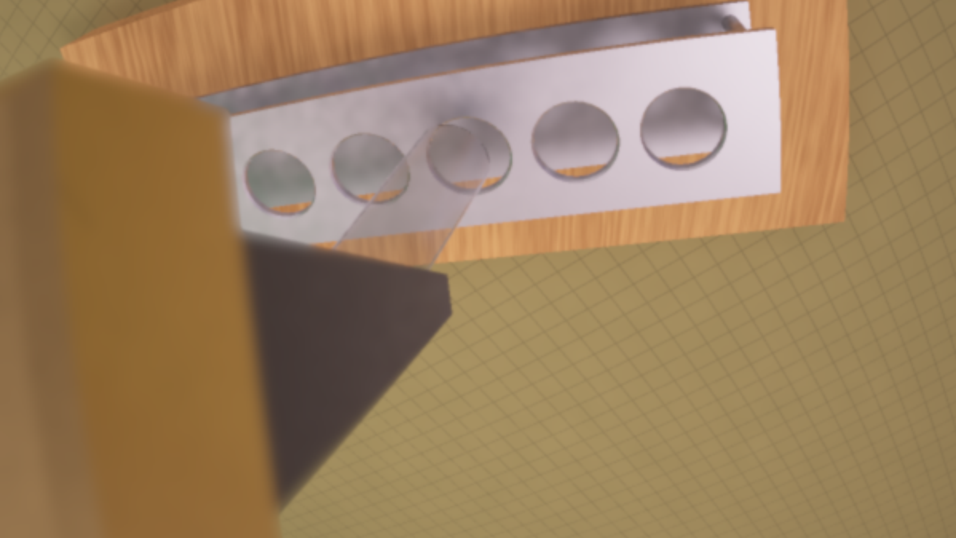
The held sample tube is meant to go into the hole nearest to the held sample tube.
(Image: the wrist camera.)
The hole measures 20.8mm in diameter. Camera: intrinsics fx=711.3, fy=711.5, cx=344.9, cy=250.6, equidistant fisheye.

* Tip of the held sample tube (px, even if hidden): (454, 155)
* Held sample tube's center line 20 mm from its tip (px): (420, 205)
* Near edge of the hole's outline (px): (480, 121)
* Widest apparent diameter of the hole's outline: 82 px
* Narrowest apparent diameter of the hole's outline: 73 px
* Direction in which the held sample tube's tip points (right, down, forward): [0.48, -0.62, 0.62]
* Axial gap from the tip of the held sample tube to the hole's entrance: 13 mm
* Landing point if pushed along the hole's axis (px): (462, 133)
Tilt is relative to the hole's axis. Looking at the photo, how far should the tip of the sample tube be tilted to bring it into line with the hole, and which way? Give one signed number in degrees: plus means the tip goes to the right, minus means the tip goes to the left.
-11°
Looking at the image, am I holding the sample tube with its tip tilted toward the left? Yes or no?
No
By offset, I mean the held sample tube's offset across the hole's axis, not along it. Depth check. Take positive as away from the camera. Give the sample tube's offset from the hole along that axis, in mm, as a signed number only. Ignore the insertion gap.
-6
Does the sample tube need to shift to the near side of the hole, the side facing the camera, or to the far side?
far
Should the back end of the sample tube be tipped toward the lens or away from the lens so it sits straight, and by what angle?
Toward the lens, 12°
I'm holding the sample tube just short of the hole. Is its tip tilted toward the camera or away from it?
Toward the camera.
